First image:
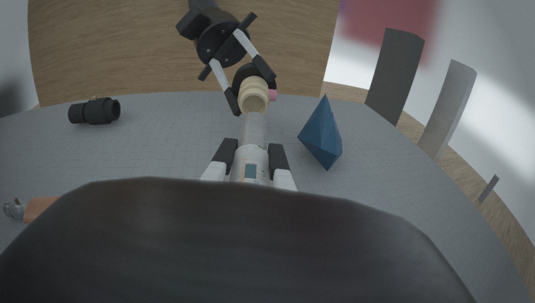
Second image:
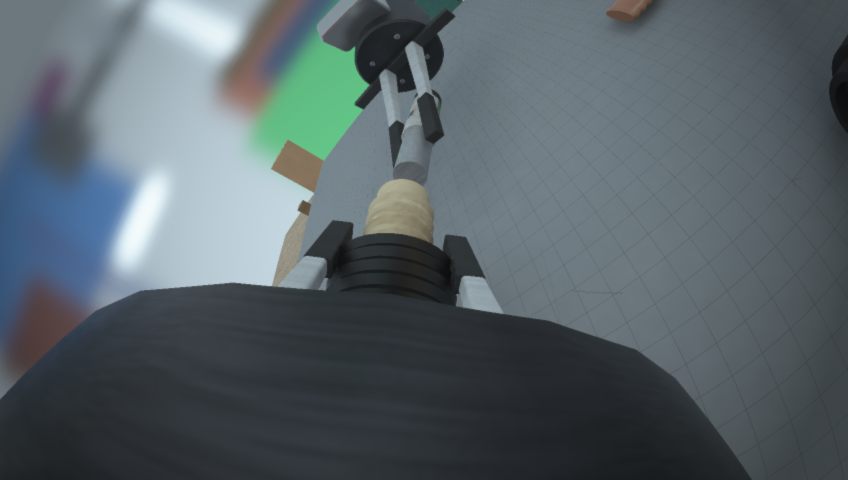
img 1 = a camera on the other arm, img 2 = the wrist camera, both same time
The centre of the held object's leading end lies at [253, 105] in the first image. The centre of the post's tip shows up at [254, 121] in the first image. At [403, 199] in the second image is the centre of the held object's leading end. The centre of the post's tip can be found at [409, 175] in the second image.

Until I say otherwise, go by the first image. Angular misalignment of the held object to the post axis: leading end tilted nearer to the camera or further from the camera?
Nearer

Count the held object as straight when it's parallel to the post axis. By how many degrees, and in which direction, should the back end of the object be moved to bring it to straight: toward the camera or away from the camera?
2.8°, toward the camera

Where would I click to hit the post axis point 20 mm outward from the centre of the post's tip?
[255, 109]

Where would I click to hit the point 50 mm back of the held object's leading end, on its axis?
[254, 86]

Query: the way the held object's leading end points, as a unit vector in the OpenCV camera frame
[0.04, 0.64, -0.77]

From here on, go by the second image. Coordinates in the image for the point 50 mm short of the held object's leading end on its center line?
[392, 284]

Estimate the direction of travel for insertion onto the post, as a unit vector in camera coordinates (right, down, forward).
[0.11, -0.75, 0.66]

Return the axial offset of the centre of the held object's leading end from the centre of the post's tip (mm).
23 mm

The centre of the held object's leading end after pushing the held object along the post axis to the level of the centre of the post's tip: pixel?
[409, 172]

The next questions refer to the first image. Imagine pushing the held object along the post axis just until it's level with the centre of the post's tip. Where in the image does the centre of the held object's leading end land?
[252, 119]

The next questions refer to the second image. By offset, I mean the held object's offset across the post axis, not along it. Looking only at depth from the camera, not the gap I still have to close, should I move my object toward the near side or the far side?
Toward the far side.
